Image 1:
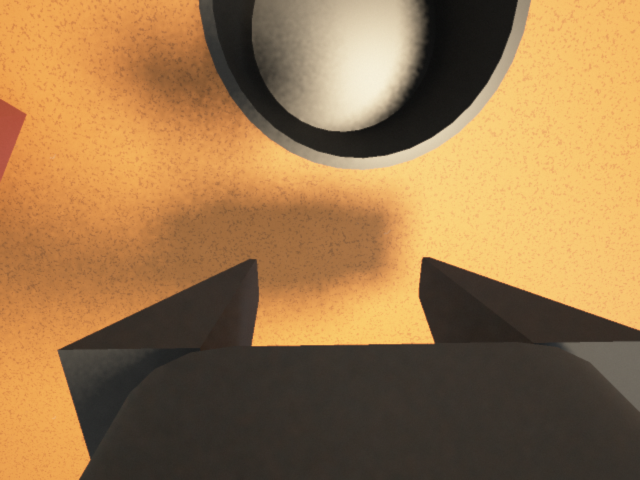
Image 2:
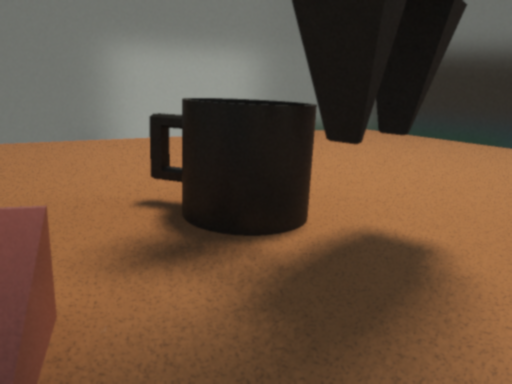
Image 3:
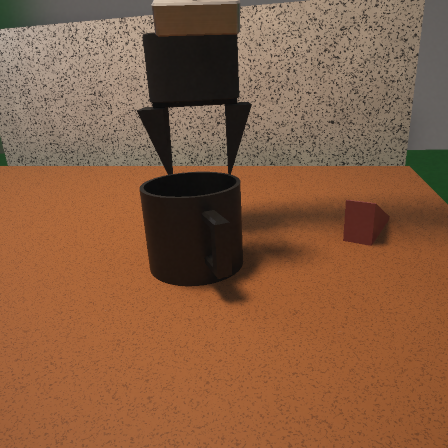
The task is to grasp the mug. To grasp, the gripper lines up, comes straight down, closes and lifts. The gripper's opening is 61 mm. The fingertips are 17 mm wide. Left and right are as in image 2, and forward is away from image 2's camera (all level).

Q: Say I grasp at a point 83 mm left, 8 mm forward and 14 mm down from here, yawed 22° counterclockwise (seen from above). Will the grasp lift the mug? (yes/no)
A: yes
